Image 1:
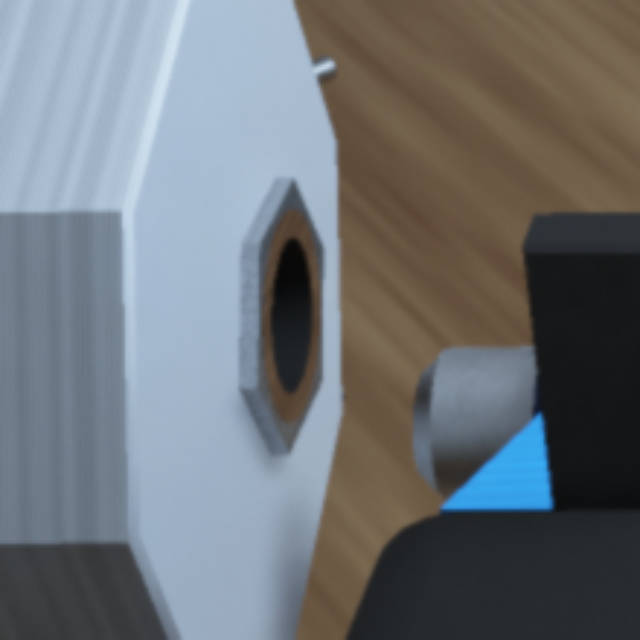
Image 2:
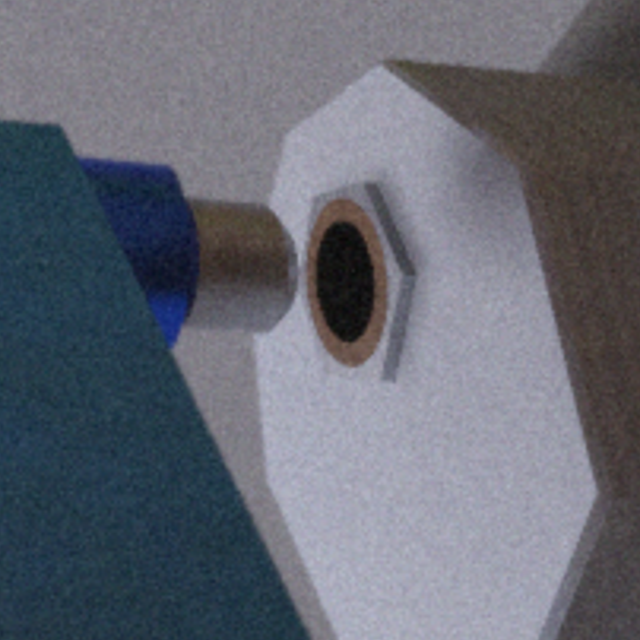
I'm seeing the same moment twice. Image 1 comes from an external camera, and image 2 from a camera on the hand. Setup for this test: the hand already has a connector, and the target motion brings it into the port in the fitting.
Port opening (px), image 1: (291, 315)
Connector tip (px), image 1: (424, 424)
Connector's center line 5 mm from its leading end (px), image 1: (476, 423)
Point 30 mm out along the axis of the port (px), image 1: (599, 311)
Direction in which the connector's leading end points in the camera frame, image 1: [-1.00, 0.03, 0.05]
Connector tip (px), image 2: (279, 269)
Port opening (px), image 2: (343, 280)
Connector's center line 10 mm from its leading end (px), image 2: (194, 261)
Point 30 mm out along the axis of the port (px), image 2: (112, 262)
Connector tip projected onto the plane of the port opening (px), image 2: (388, 277)
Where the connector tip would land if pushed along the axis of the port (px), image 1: (289, 426)
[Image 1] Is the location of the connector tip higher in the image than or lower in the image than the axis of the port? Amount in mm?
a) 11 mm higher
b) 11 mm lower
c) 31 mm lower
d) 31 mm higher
b
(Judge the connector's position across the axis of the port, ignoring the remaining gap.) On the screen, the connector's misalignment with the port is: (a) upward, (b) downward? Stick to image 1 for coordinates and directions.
(b) downward
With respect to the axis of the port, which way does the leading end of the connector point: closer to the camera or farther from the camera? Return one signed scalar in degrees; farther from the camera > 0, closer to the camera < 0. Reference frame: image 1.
-0.8
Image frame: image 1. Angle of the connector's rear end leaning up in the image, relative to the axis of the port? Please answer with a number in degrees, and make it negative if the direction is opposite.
0.5
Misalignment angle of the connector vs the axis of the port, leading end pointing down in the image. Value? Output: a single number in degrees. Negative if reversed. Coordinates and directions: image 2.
0.8
